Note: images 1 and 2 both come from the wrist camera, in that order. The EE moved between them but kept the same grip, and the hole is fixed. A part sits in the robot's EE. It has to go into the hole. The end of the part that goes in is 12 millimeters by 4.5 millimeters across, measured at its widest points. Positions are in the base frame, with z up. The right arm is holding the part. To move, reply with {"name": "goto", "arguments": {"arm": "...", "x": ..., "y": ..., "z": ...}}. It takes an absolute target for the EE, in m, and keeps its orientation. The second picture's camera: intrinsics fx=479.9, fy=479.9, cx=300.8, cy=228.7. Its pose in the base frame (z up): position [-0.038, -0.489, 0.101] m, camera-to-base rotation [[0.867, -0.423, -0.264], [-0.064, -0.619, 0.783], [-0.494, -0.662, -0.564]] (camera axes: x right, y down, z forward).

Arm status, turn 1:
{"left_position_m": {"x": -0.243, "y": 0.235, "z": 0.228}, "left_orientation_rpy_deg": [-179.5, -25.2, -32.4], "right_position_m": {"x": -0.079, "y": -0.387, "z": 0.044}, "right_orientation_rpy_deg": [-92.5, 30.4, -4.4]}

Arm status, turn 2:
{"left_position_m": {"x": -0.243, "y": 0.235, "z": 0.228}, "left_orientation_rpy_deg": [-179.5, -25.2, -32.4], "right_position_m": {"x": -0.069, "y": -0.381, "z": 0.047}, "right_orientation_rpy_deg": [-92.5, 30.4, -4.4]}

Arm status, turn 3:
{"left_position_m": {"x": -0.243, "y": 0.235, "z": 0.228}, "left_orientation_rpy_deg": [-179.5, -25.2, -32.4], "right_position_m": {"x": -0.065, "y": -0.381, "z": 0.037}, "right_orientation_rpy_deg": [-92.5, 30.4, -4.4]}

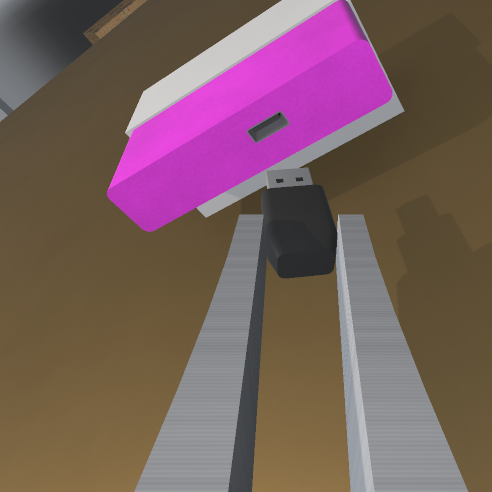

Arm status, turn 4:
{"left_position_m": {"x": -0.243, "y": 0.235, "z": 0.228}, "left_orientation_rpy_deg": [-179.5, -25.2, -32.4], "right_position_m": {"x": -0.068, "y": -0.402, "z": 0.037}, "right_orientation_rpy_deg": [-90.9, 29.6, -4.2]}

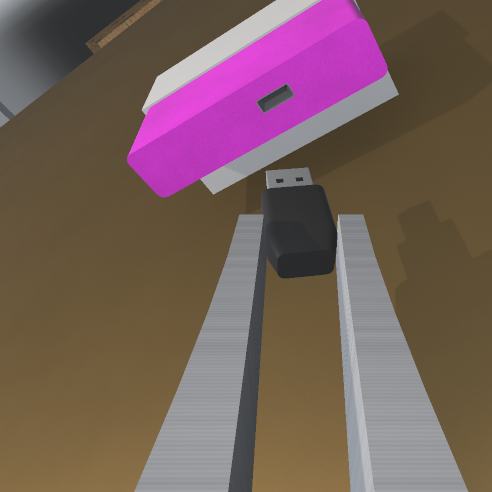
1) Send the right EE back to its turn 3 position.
{"name": "goto", "arguments": {"arm": "right", "x": -0.065, "y": -0.381, "z": 0.037}}
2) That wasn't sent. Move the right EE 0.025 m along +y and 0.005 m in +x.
{"name": "goto", "arguments": {"arm": "right", "x": -0.063, "y": -0.377, "z": 0.037}}
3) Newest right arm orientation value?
[-90.9, 29.6, -4.2]
